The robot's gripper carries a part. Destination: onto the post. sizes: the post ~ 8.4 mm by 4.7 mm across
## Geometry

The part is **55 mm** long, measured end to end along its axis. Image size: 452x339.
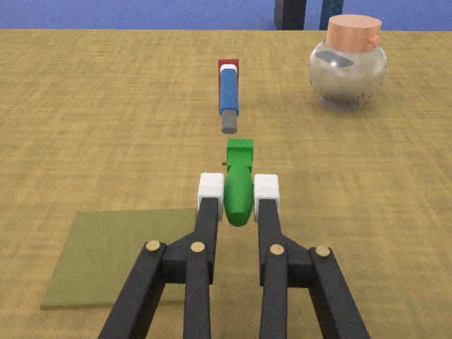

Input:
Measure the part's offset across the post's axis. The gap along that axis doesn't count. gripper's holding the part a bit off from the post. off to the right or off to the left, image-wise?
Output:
to the right

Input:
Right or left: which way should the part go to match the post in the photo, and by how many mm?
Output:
Left, 5.2 mm

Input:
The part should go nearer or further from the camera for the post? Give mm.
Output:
Nearer, 5.8 mm.

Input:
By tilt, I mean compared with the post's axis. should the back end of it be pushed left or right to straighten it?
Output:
right

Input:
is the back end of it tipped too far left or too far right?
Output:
left

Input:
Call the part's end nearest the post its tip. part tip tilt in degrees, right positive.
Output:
3
